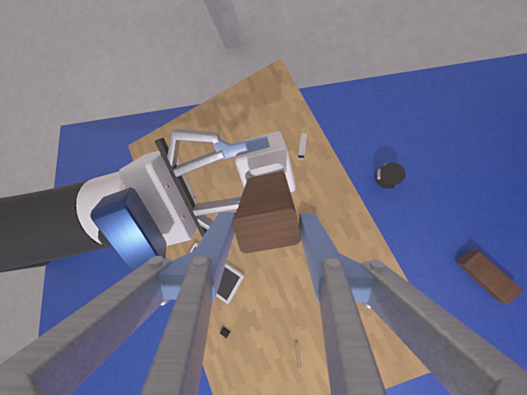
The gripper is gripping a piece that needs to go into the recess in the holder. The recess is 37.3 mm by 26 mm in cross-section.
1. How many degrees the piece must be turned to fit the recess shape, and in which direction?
3° counterclockwise

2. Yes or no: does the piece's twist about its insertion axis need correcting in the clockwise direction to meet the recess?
No

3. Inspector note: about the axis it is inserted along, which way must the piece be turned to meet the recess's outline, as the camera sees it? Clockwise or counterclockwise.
counterclockwise

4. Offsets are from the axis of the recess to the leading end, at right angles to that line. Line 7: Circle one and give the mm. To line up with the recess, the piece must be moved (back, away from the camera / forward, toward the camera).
Back, away from the camera, 4.0 mm

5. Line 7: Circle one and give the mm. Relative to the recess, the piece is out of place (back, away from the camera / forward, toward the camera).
Forward, toward the camera, 4.0 mm

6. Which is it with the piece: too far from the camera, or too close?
Too close to the camera, 4.0 mm.

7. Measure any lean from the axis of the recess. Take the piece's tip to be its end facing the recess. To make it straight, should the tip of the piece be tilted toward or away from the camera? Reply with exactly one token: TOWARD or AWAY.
TOWARD

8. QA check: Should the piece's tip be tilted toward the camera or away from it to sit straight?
The tip should be tilted 7° toward the camera.

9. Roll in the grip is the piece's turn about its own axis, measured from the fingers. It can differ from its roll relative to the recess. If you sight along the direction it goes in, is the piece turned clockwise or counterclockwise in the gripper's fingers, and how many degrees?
Counterclockwise, 12 degrees

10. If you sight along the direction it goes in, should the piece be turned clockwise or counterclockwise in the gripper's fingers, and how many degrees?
Clockwise, 12 degrees

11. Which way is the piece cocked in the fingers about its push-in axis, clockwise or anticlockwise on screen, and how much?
anticlockwise, 12°
